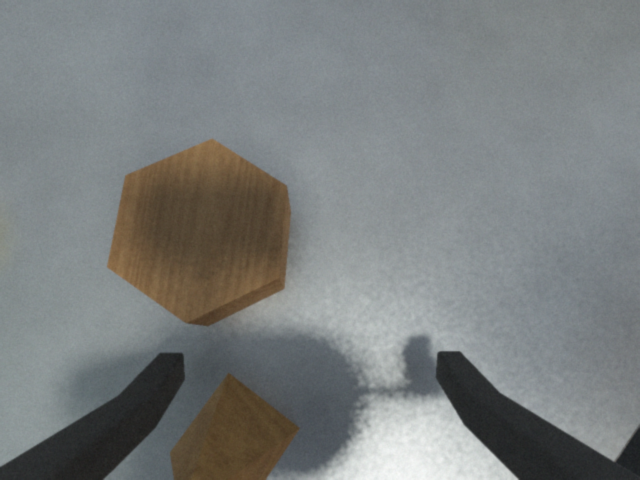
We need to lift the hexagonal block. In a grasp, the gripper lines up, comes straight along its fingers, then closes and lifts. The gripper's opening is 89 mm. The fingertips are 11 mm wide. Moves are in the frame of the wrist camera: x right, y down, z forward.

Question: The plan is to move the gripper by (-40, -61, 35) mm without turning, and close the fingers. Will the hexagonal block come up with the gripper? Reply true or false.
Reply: true
